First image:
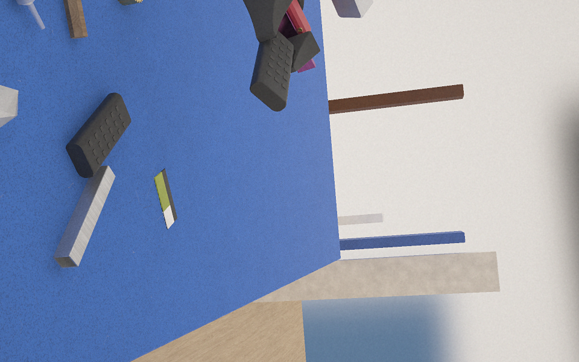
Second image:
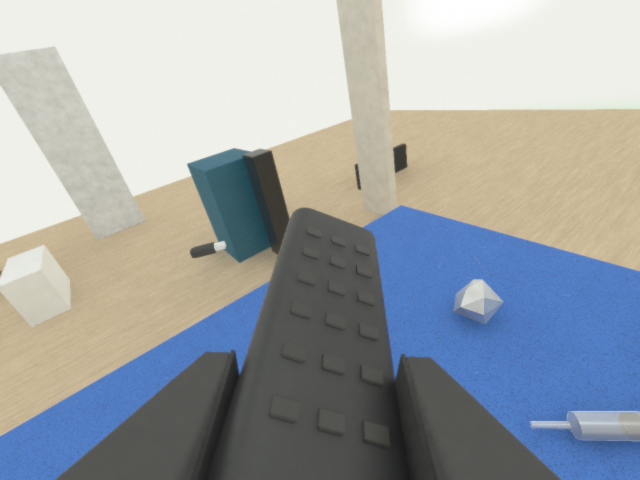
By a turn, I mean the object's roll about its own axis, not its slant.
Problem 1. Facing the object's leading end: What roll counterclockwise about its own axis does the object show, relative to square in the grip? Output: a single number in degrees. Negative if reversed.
20
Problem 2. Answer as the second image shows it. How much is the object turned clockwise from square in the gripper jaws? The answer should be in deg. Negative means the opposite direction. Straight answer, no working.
20
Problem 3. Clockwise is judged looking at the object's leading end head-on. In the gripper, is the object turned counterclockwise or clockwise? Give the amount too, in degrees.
Counterclockwise, 20°
